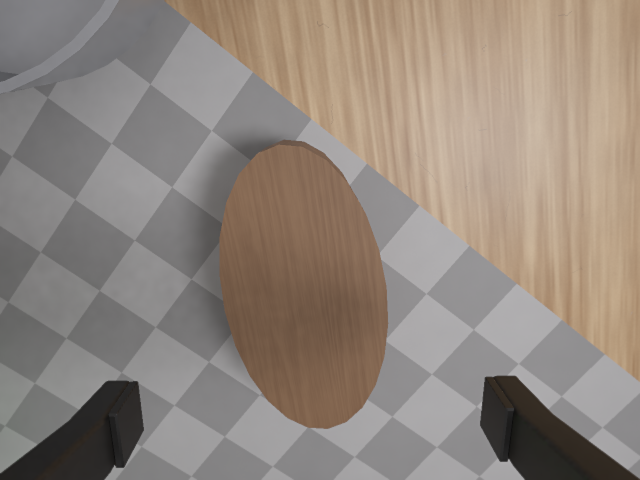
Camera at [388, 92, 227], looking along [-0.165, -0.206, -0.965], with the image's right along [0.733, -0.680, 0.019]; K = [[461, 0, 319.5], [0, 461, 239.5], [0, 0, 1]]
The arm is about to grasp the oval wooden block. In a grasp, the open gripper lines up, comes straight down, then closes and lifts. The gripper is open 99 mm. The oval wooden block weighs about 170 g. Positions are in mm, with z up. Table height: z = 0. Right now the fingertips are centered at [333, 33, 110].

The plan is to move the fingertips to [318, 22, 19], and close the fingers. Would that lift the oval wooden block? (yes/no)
yes

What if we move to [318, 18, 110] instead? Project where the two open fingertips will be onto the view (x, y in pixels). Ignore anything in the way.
[147, 465] and [473, 459]

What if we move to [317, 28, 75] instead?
[156, 379] and [422, 376]
